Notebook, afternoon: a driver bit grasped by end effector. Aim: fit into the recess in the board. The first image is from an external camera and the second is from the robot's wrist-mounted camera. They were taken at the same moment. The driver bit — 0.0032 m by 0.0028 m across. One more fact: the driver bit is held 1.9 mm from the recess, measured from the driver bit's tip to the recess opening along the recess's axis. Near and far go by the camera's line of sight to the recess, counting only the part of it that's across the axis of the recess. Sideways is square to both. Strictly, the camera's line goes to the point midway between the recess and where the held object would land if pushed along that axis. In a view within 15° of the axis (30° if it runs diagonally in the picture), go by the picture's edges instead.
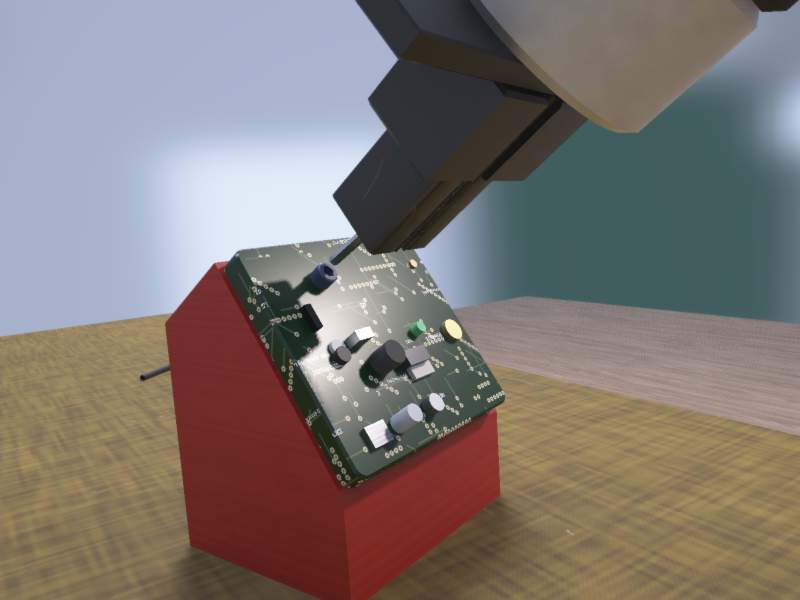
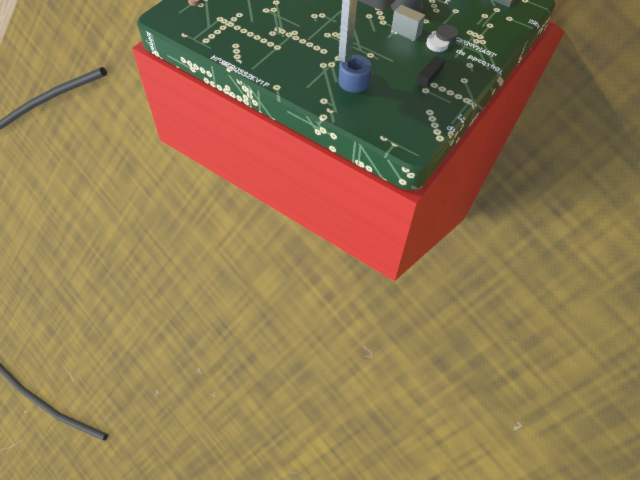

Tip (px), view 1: (332, 261)
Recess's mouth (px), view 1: (328, 271)
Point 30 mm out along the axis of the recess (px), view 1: (390, 209)
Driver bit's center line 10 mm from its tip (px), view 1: (353, 243)
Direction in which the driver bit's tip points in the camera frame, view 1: [-0.65, 0.51, 0.56]
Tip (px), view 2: (345, 58)
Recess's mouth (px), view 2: (355, 64)
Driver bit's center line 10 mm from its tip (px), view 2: (348, 15)
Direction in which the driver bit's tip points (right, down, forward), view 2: [-0.03, 0.58, 0.81]
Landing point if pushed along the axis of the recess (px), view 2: (344, 65)
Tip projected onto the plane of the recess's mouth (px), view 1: (329, 265)
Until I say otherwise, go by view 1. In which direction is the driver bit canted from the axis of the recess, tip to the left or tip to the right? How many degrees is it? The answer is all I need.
3° left
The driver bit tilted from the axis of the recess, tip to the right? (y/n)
No
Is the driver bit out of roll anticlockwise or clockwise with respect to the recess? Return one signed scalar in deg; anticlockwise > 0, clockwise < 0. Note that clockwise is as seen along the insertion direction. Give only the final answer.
0
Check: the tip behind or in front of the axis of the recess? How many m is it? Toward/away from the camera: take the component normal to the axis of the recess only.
0.002 m behind
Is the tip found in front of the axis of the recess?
No
